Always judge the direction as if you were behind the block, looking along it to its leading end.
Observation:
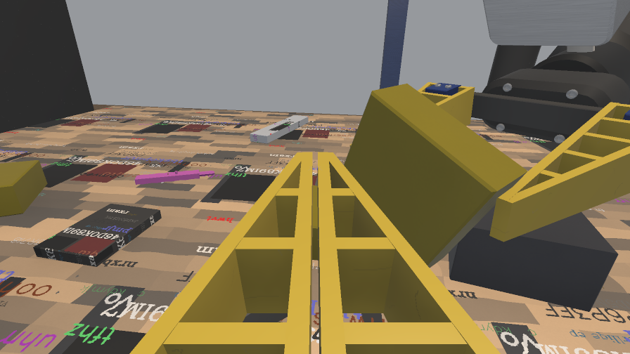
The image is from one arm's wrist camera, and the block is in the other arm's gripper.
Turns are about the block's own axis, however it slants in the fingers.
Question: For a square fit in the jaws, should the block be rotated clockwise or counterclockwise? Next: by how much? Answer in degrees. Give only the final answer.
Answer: 24.4° clockwise
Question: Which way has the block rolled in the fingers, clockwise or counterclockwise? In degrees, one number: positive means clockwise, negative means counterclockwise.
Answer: -24.4
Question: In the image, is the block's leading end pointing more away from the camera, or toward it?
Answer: Toward
